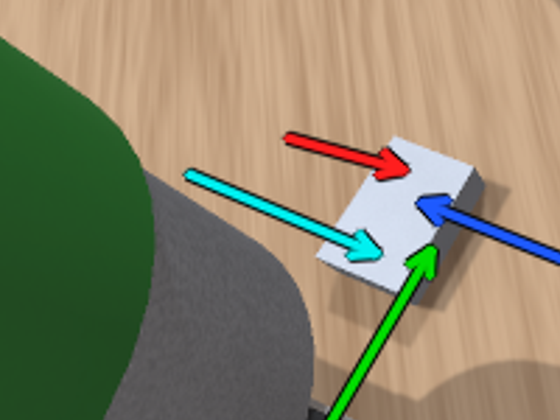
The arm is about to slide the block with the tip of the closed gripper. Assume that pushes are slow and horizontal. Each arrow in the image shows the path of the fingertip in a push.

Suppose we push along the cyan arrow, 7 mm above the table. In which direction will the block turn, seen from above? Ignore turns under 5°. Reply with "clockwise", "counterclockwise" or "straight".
counterclockwise

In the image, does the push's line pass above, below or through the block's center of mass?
Below it

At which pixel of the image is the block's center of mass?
[405, 219]

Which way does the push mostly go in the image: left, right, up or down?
right
